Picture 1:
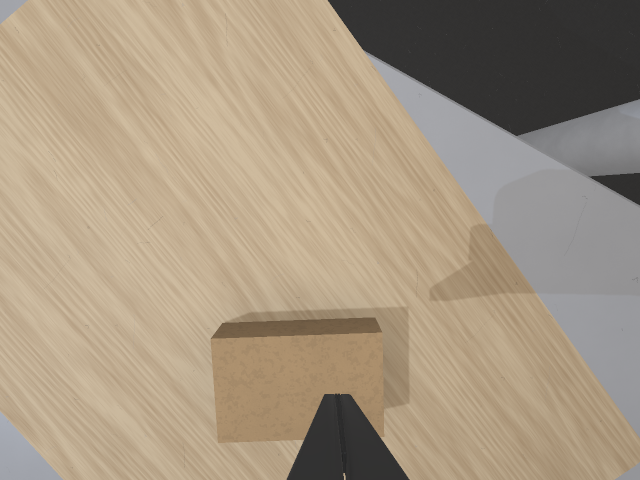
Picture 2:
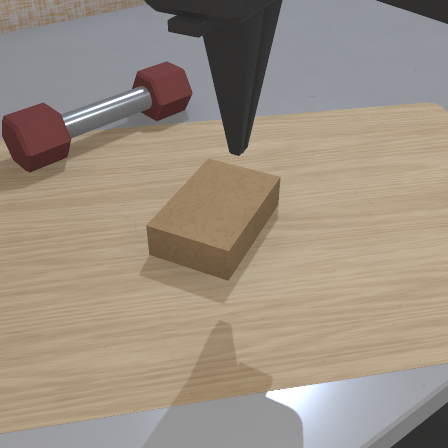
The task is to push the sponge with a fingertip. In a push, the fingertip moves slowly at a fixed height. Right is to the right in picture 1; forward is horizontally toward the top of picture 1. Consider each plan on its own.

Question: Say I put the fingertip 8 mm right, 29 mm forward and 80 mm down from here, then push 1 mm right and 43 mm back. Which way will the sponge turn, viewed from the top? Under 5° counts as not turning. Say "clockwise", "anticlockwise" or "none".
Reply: clockwise

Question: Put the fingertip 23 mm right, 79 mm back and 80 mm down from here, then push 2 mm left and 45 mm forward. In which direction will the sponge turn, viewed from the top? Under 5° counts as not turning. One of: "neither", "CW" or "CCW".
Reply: CCW

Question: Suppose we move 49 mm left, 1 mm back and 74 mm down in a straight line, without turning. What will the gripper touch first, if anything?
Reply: The sponge
